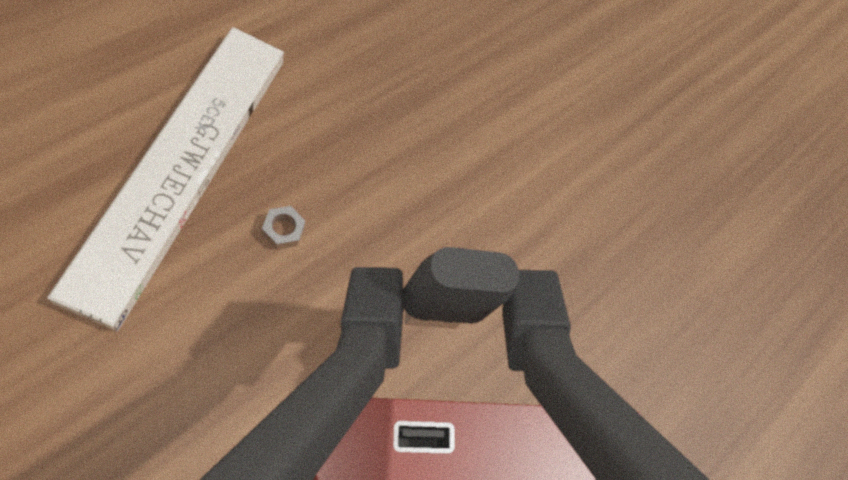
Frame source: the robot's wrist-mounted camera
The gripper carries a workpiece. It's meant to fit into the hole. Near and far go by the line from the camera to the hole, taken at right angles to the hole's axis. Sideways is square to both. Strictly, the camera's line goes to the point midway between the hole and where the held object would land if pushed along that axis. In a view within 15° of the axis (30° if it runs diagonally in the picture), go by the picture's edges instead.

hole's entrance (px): (424, 437)
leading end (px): (430, 317)
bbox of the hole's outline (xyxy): [397, 424, 450, 449]
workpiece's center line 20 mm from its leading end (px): (456, 290)
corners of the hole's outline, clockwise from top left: (397, 424), (450, 426), (450, 449), (397, 447)
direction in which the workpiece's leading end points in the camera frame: [-0.24, 0.38, 0.89]
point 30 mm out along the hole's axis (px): (464, 427)
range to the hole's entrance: 15.0 cm

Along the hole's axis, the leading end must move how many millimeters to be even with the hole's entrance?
Unclear when looking along the axis: about 0 to 16 mm. A side view would help.
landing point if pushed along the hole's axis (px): (419, 327)
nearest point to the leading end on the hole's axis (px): (436, 434)
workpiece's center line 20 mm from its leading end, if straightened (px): (456, 294)

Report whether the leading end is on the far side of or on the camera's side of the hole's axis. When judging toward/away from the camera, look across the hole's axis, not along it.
far side

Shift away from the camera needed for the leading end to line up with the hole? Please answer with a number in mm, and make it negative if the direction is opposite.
-11.7

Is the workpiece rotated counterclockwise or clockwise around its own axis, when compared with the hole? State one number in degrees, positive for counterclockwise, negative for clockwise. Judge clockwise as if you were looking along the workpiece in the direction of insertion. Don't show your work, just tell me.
0

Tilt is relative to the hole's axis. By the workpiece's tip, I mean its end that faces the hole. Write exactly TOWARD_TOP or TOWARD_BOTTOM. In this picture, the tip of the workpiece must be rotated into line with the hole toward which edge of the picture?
TOWARD_TOP
